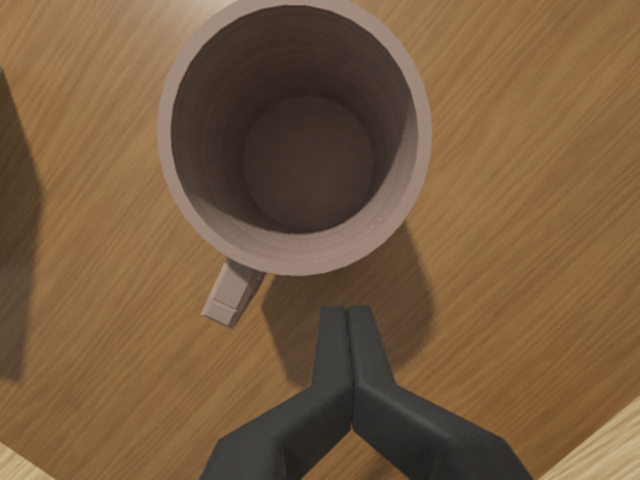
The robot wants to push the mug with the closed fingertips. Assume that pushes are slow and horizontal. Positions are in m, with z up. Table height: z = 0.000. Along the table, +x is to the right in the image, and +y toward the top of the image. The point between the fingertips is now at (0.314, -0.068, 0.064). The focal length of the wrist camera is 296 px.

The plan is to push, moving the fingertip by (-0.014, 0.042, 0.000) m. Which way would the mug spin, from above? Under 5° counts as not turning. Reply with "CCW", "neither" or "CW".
neither

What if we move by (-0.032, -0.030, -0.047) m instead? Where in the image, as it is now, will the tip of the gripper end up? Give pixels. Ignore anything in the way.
(274, 341)

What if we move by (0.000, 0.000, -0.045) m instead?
(338, 286)

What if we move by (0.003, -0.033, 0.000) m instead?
(351, 418)
